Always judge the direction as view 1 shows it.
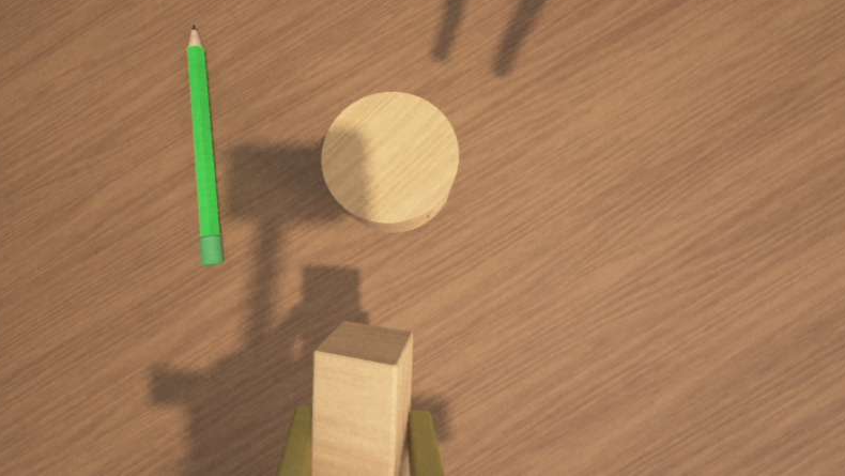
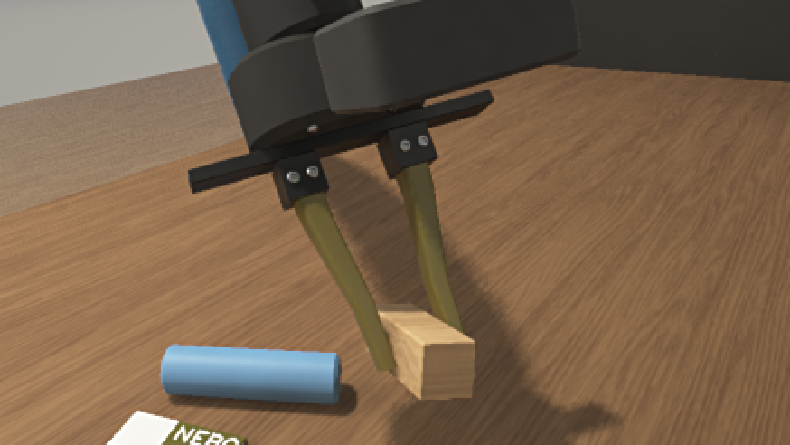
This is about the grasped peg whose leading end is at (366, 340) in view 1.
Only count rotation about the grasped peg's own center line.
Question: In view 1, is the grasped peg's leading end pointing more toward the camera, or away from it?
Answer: toward
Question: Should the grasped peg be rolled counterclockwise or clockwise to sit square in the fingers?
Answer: counterclockwise
